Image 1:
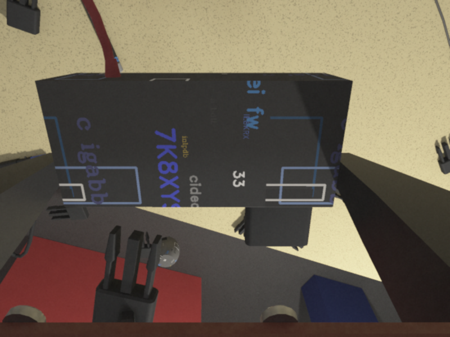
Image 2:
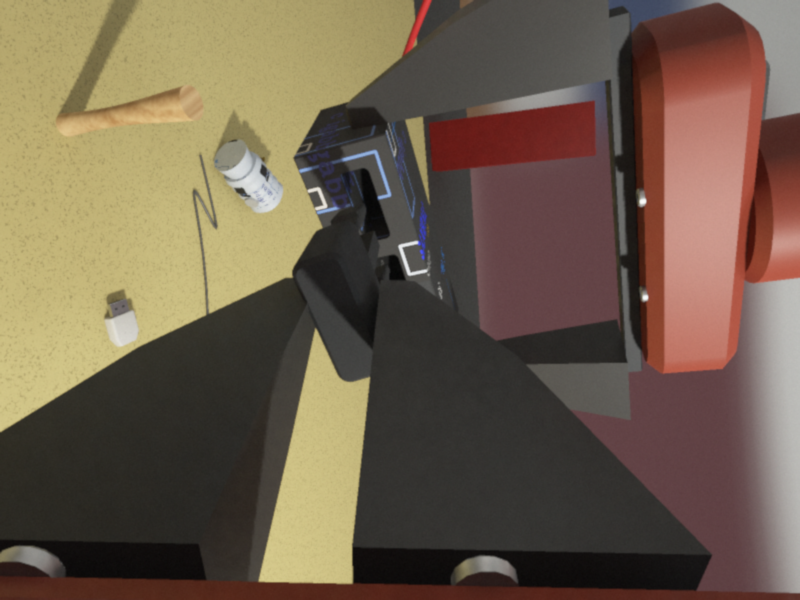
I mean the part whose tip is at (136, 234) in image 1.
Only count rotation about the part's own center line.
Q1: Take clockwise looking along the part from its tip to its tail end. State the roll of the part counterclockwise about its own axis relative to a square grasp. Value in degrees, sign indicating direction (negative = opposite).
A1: -21
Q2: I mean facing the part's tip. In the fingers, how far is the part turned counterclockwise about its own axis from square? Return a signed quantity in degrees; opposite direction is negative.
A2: -21
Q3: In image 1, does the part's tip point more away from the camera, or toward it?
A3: Toward
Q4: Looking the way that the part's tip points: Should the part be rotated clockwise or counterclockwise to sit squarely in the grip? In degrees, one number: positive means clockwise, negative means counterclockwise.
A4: 21
